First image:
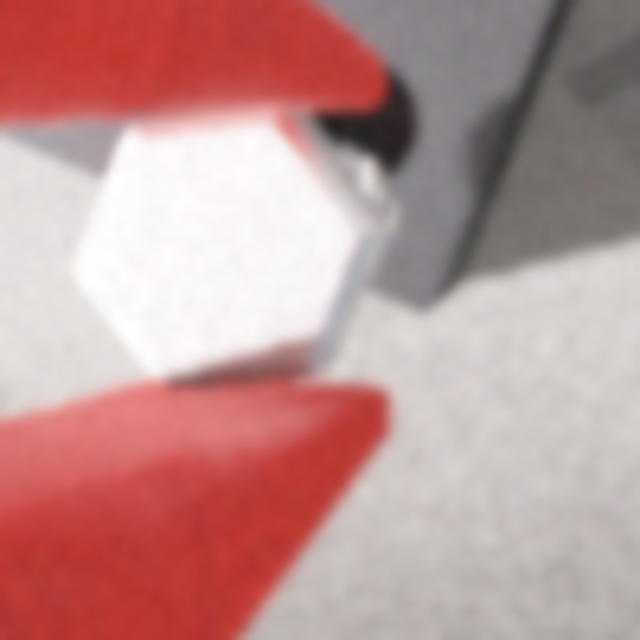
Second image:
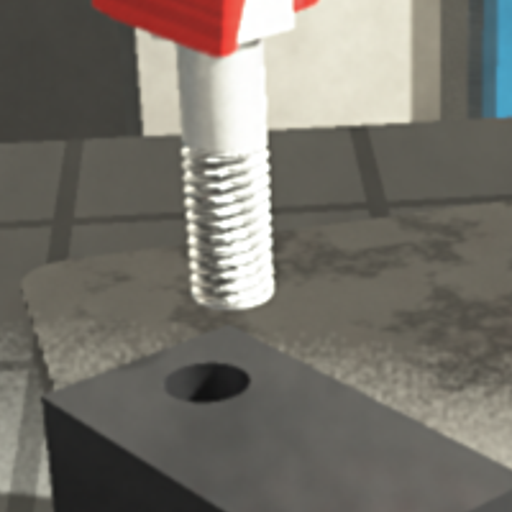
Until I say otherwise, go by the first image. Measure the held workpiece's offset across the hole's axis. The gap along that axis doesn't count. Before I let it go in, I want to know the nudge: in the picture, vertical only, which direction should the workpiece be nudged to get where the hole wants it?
Up

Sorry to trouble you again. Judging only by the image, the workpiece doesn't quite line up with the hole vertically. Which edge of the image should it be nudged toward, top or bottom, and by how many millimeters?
Top, 6.4 mm
